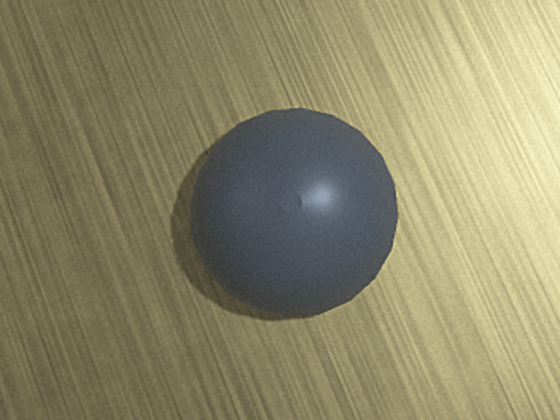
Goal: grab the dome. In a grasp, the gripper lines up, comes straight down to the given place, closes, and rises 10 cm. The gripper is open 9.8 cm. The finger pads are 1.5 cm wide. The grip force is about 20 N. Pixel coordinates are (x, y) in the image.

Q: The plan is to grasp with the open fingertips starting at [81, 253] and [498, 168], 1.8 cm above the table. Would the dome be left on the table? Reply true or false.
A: true
